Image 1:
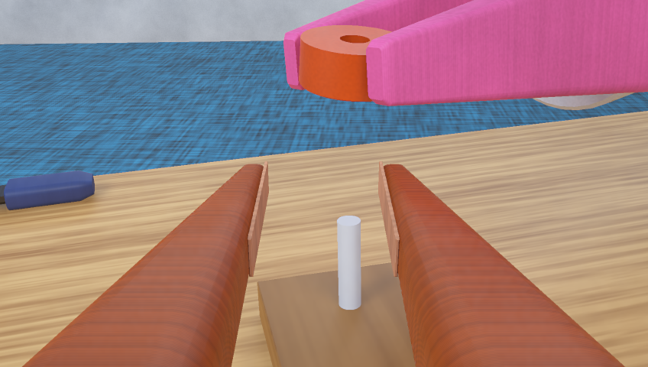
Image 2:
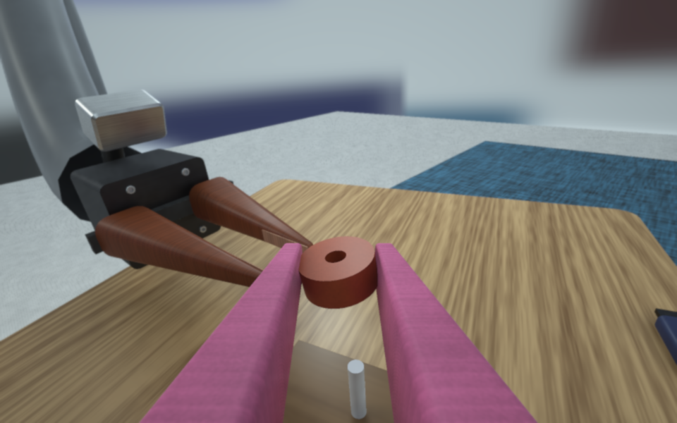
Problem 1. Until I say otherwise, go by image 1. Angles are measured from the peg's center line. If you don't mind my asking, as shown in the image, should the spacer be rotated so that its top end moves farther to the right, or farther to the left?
Its top end should move 5° farther to the left.

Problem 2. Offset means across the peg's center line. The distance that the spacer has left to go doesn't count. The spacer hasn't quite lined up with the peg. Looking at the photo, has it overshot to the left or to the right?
It has overshot to the right.

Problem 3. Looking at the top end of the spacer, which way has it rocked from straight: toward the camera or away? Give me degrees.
Toward the camera, 5°

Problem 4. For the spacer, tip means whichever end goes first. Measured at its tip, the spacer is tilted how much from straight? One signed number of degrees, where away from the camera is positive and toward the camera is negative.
+5°

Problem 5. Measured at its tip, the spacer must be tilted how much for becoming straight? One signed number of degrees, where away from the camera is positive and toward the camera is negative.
-5°

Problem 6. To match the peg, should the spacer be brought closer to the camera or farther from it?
Farther

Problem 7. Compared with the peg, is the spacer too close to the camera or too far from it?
Too close
